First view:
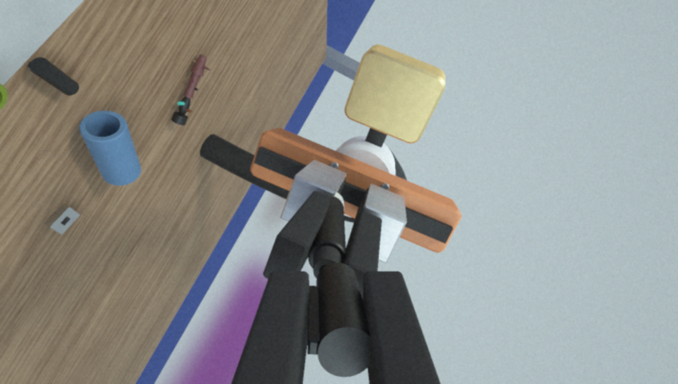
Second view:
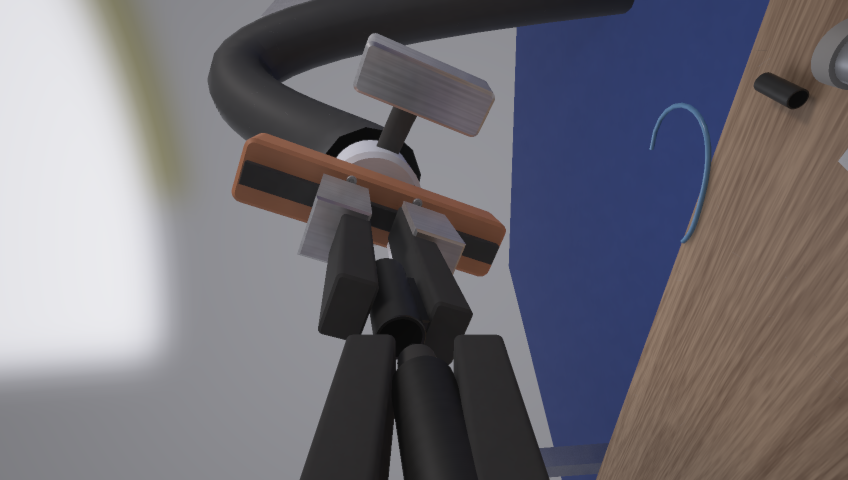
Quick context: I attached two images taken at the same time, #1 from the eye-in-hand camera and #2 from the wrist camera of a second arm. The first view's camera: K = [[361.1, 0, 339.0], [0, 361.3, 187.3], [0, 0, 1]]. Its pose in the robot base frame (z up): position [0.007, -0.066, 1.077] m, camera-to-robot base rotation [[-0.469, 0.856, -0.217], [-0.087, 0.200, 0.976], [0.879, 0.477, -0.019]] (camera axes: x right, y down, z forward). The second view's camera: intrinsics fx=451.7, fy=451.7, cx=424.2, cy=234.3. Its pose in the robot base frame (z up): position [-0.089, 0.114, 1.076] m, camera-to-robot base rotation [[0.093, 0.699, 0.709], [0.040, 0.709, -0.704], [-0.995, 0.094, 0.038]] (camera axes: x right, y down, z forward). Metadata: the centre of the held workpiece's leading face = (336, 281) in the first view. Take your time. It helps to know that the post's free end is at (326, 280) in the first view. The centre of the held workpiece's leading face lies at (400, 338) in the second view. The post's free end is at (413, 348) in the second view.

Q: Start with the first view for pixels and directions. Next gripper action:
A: Swing the held workpiece's tail end 3.6 degrees left and 4.5 degrees to the far side, pivoting on its leading end. Move the held workpiece 3.4 mm left and 0.9 mm to the far side. Then slide it straight on.
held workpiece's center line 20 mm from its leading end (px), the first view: (341, 317)
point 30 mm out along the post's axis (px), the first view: (322, 347)
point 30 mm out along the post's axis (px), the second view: (399, 298)
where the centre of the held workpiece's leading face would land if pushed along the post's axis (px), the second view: (401, 342)
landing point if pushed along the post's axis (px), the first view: (336, 278)
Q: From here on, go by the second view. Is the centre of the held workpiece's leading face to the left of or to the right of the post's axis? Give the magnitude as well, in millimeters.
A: left, 2.5 mm
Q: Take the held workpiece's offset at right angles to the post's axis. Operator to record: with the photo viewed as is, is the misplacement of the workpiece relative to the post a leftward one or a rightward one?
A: Leftward
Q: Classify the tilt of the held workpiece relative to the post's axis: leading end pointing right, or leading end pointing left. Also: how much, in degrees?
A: right, 0.7 degrees
